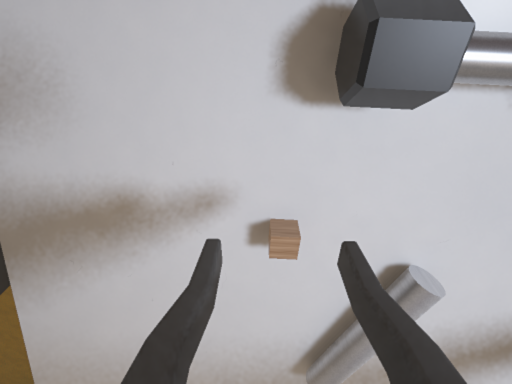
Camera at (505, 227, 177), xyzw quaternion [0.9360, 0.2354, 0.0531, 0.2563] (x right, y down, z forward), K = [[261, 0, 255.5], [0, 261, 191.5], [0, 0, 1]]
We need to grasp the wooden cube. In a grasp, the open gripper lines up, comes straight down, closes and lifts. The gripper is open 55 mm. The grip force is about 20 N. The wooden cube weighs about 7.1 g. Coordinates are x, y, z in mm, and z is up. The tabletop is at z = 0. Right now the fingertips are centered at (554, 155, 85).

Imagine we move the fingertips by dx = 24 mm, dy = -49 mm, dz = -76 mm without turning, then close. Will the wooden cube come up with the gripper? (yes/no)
yes

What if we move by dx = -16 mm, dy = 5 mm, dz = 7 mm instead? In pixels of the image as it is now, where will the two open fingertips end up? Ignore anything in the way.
(189, 241) and (319, 243)

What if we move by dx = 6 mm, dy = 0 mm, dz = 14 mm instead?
(229, 279) and (358, 282)

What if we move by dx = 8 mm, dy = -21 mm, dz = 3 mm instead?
(218, 289) and (328, 292)

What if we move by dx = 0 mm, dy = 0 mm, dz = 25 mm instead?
(213, 296) and (355, 299)

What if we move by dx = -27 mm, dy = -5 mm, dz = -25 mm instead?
(179, 207) and (281, 209)

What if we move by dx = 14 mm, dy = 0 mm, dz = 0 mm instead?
(247, 261) and (362, 264)

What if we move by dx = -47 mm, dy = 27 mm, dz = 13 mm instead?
(123, 177) and (284, 180)
